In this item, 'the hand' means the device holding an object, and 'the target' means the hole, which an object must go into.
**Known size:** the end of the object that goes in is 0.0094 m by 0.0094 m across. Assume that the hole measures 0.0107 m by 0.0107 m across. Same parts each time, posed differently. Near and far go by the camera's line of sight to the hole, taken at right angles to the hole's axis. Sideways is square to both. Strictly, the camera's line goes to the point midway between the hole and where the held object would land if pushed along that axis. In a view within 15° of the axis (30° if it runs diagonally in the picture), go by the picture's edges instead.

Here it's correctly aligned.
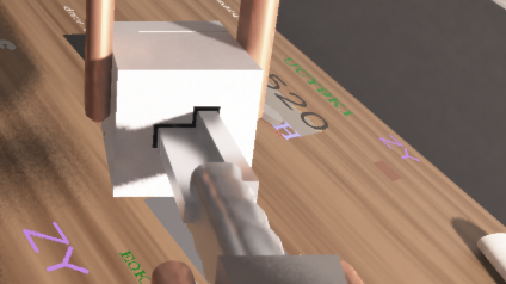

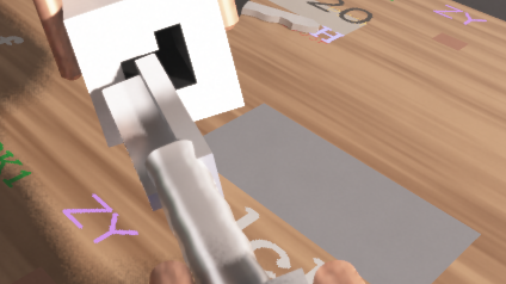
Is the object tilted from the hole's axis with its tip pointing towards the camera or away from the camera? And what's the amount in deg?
18° towards
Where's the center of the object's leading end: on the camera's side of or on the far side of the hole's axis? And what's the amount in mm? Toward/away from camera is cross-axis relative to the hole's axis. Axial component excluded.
1 mm to the far side
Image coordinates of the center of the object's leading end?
(132, 85)
